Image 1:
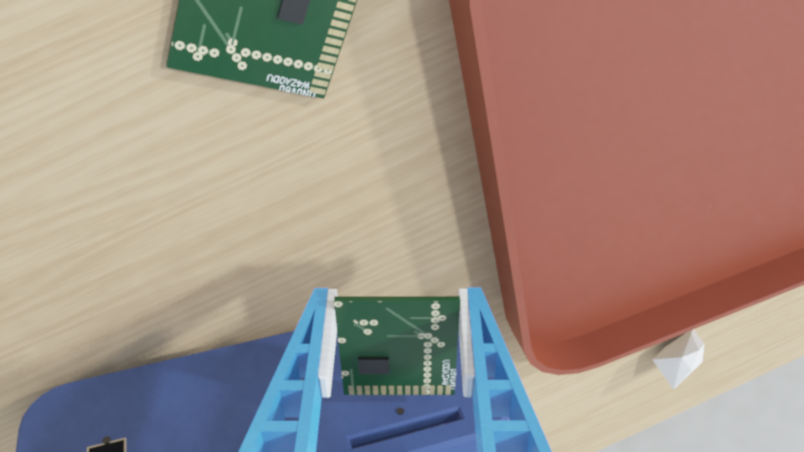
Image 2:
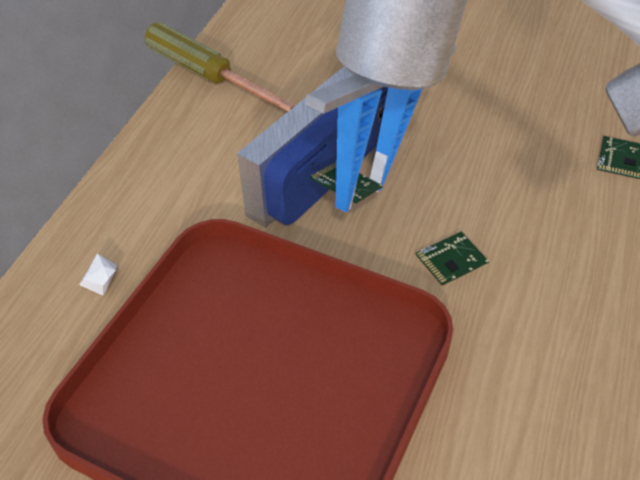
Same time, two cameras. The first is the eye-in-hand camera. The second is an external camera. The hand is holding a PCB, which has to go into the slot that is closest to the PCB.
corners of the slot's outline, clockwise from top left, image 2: (297,169), (327,143), (327,146), (297,172)
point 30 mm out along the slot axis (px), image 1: (405,351)
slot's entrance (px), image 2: (312,157)
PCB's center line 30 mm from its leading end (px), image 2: (364,191)
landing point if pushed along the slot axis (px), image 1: (399,410)

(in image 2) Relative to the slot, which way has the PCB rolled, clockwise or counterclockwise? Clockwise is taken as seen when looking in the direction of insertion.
clockwise

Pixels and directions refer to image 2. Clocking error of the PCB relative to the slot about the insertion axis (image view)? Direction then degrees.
CW 17 deg
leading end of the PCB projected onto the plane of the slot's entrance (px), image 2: (313,164)
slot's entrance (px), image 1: (406,427)
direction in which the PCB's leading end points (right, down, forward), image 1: [0.01, 0.76, 0.65]

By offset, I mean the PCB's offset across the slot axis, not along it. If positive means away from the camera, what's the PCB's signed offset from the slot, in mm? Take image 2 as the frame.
+4.2 mm

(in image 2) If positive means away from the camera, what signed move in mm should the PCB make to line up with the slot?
-4.2 mm
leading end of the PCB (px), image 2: (323,169)
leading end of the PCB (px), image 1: (399,392)
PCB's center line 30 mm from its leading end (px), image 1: (397,311)
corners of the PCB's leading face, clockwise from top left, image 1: (344,390), (454,390), (454,395), (343,395)
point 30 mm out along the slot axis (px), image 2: (353,179)
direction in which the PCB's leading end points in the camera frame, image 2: [-0.79, -0.46, 0.41]

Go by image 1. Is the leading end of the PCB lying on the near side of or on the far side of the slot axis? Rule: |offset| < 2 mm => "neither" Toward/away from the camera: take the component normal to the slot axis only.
far side
